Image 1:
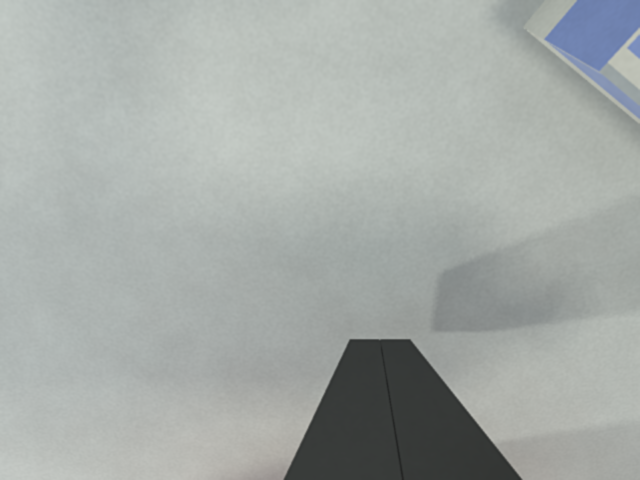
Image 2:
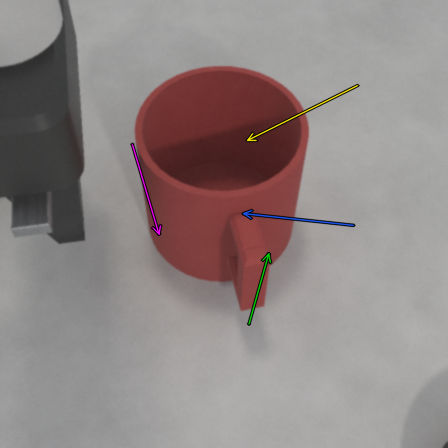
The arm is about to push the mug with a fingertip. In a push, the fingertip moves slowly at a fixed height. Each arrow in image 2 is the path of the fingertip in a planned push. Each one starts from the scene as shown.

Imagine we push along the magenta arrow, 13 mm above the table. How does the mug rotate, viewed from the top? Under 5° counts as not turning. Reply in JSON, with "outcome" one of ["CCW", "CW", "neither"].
{"outcome": "CCW"}

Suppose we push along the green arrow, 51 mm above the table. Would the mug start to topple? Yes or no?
No
